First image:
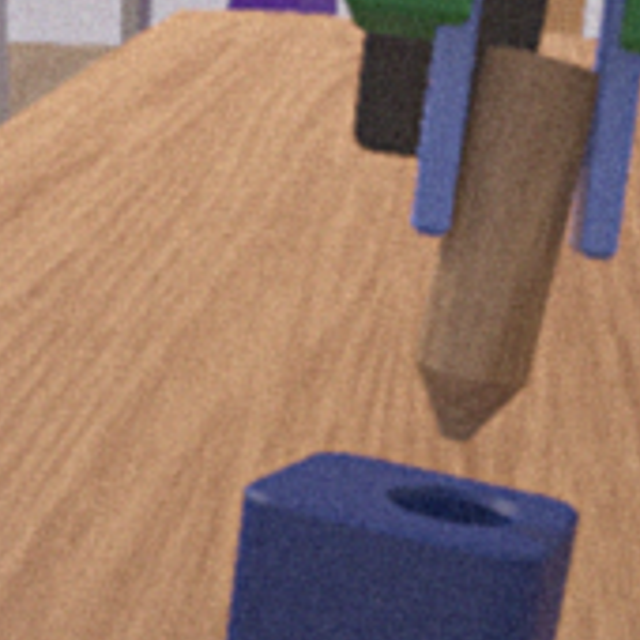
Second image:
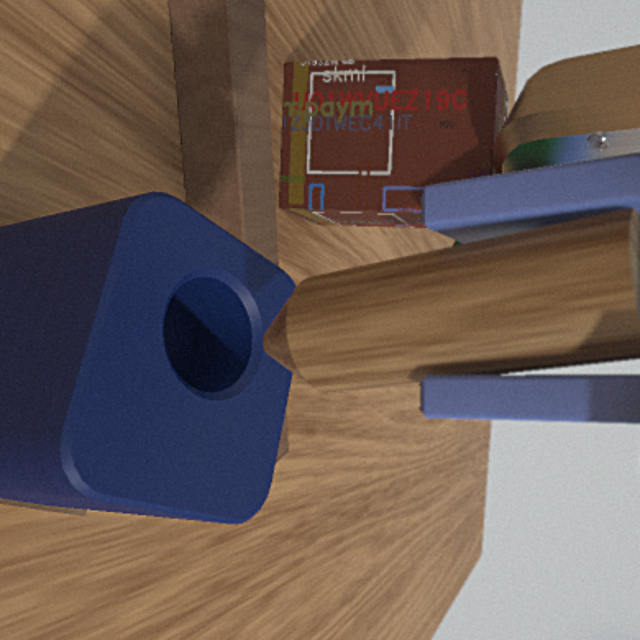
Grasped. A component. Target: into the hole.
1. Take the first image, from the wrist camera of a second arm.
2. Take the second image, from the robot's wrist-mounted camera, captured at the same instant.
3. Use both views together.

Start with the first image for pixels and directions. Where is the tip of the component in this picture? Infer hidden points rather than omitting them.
[453, 438]
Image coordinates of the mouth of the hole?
[454, 504]
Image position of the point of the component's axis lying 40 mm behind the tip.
[530, 121]
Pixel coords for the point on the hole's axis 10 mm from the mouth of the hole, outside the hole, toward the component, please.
[467, 427]
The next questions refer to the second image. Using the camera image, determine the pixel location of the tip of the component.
[271, 343]
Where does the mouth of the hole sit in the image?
[217, 334]
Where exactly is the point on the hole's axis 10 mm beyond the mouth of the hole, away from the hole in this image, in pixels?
[274, 329]
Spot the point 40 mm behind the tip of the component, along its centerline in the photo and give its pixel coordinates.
[572, 294]
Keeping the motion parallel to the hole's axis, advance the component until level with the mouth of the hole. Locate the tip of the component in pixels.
[223, 346]
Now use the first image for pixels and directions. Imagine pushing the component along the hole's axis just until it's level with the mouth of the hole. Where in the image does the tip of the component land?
[442, 505]
